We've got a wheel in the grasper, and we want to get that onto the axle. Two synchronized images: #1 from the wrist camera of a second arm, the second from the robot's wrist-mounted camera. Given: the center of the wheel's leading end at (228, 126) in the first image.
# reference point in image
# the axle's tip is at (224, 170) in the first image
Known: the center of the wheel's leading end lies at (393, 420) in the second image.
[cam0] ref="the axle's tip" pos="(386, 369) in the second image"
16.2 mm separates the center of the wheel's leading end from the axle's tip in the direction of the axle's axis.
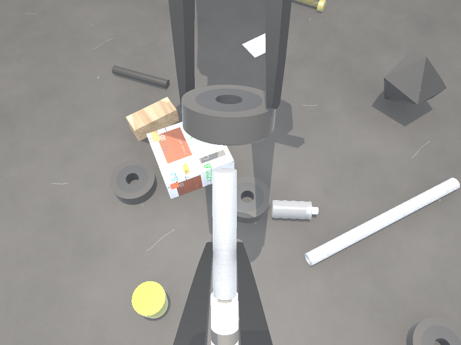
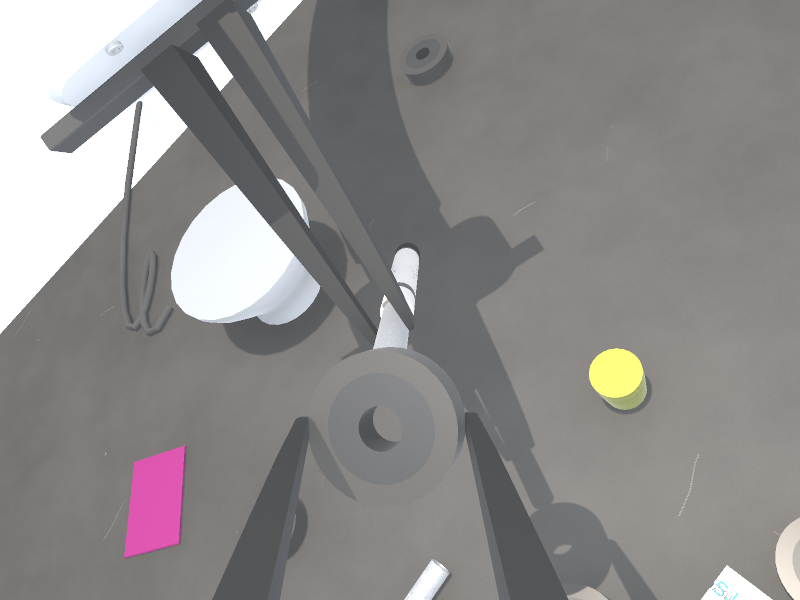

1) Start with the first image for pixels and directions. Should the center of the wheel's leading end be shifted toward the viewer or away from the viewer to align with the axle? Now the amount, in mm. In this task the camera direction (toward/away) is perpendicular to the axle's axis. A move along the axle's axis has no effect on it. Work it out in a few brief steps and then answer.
The first image: leading end at (228, 126), axle at (224, 170)
The second image: leading end at (393, 420), axle at (386, 369)
Let g be the gap along the axis, d the offset away from the first image's camera, and s the offset to the right in the first image
s ≈ 1.4 mm
In the first image it looks 17.2 mm out along the axis: 0.98 g + 0.18 d = 17.2
In the second image it looks 3.9 mm across the axis (right is positive): 0.71 d - 0.7 s = 3.9
Solving: g = 16.3 mm, d = 6.9 mm
=> Toward, 6.9 mm

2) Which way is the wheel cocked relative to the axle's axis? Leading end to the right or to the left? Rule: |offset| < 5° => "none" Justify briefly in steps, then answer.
Leading end at (228, 126)
10 mm back along its center line: (228, 101)
If it were straight, that would be at (228, 100)
The difference has a component of 0.7 px to the right
At about 2.63 px/mm, that's 0.7 / 2.63 = 0.3 mm
Its rear end leans asin(0.3 / 10) = 2° that way, so its leading end points to the left
=> none

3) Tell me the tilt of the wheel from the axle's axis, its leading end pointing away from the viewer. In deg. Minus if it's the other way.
19

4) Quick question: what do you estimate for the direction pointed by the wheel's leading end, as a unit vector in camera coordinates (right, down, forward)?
[-0.03, 0.86, 0.51]

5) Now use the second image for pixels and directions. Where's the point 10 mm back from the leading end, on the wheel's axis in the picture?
(381, 428)

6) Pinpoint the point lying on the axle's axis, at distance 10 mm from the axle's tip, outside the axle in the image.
(383, 385)

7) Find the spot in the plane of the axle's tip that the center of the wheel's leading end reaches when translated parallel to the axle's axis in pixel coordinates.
(397, 392)

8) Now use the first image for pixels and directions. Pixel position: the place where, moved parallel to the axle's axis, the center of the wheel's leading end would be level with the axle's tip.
(228, 167)

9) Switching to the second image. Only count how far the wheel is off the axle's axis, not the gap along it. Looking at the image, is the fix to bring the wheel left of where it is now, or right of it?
The fix is to bring it left.

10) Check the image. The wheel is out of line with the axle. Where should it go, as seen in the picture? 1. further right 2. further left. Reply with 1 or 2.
2
